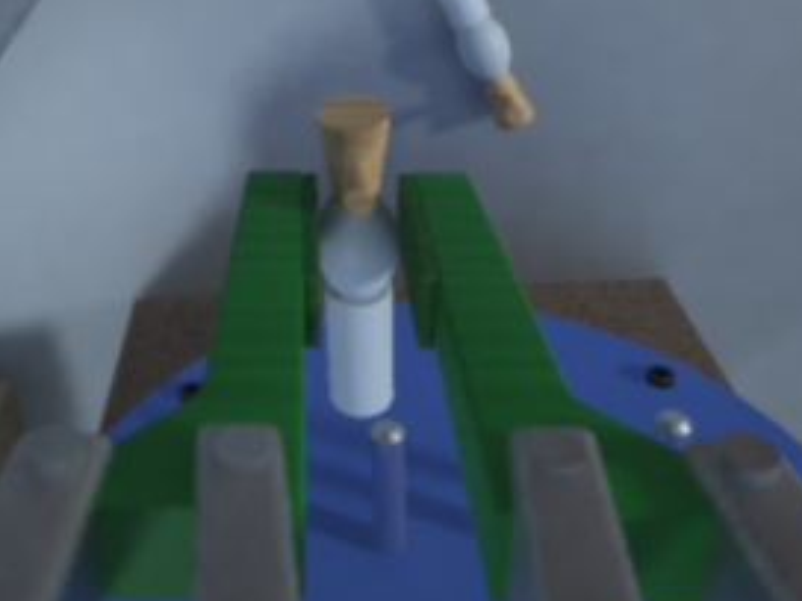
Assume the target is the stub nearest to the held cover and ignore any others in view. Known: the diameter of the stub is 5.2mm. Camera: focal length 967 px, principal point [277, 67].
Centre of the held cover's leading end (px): [361, 394]
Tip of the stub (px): [387, 426]
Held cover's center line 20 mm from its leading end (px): [358, 289]
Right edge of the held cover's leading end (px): [392, 394]
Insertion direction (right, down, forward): [0.06, 0.93, 0.36]
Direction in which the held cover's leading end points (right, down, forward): [0.06, 0.90, 0.44]
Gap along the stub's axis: 5.9 mm
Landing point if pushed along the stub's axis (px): [362, 425]

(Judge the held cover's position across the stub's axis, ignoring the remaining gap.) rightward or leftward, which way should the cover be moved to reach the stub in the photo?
rightward

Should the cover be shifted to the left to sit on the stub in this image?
No

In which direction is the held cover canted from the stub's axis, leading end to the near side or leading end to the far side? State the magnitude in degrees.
5° to the far side
